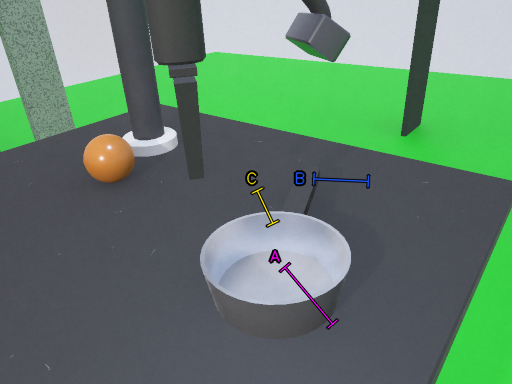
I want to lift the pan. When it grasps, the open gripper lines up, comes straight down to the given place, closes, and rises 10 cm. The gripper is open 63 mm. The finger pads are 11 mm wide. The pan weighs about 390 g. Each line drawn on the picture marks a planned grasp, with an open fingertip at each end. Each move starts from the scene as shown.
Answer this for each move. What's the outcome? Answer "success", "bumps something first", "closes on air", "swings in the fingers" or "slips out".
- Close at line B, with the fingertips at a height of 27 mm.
bumps something first
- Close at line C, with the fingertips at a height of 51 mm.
closes on air
